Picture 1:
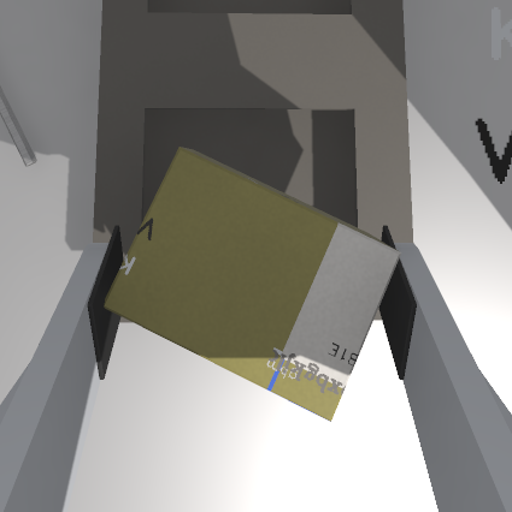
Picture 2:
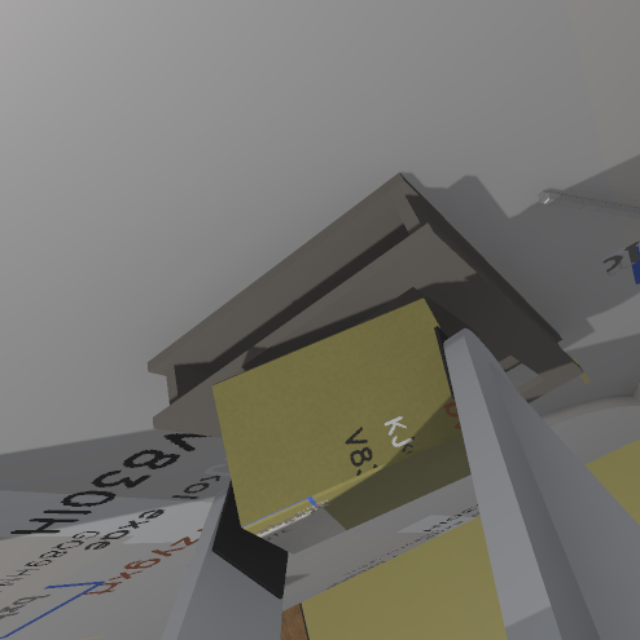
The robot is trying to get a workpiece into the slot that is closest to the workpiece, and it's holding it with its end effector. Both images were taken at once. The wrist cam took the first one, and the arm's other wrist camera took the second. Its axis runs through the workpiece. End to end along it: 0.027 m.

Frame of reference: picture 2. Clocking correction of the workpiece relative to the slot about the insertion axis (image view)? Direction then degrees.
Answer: CCW 25 deg
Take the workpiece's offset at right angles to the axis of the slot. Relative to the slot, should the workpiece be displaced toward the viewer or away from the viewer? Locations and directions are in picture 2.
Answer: Away from the viewer
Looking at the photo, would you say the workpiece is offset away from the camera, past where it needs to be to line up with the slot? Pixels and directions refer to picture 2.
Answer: No
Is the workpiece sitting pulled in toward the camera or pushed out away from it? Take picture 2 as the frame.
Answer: Pulled in toward the camera, 13.3 mm.
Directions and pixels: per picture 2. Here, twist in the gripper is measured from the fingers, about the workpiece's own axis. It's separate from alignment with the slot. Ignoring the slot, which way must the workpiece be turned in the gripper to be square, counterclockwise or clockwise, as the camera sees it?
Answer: It must be turned counterclockwise in the gripper.
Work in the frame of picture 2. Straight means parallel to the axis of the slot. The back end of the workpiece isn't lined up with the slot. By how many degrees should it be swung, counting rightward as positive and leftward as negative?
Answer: -2°
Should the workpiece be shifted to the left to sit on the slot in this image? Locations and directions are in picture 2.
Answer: No
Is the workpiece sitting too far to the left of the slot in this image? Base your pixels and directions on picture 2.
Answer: Yes
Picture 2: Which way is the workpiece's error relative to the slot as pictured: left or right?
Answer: Left
